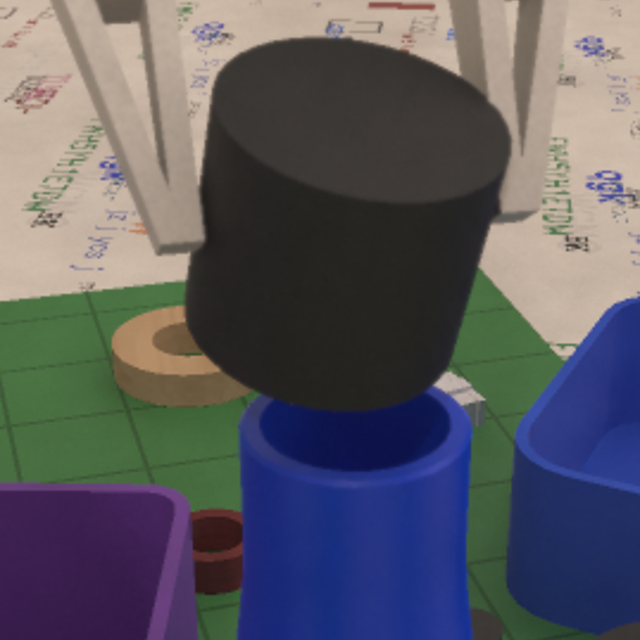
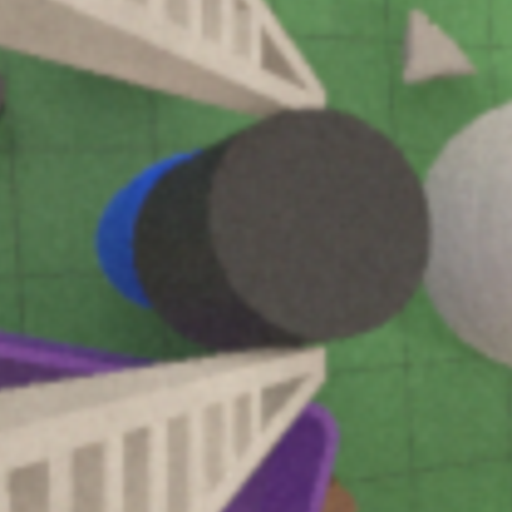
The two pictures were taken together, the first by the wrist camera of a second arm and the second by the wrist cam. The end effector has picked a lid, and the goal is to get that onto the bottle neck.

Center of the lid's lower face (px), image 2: (242, 250)
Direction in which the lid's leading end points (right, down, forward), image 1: [-0.20, 0.72, 0.67]
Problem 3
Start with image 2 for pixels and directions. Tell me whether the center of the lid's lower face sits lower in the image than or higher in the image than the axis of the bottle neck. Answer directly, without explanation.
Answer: Lower
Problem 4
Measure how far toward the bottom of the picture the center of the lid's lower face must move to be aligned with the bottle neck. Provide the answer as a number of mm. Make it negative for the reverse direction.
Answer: -4.0
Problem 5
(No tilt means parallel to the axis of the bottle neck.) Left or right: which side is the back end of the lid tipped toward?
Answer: Right
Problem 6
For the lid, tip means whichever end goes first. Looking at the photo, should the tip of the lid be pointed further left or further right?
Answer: It should be pointed further right.
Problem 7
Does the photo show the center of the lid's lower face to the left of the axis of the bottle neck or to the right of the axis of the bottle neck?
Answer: Left
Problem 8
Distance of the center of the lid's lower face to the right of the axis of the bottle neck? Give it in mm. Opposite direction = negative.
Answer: -2.0
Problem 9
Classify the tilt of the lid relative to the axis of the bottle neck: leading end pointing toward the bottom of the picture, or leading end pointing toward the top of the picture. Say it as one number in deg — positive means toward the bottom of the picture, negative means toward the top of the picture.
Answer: 7
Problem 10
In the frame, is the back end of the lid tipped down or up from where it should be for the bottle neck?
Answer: up
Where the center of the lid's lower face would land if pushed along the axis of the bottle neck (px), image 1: (321, 417)
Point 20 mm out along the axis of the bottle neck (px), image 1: (355, 278)
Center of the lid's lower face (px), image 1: (320, 321)
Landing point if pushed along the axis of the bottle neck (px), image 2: (228, 252)
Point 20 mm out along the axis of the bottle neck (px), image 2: (262, 224)
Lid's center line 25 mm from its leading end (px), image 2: (314, 226)
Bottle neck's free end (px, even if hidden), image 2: (241, 229)
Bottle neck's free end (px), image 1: (355, 421)
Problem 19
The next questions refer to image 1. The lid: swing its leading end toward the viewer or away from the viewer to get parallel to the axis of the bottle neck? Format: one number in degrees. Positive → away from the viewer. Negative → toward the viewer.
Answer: -12
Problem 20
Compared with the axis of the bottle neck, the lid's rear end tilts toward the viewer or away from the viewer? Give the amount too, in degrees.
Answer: Toward, 12°
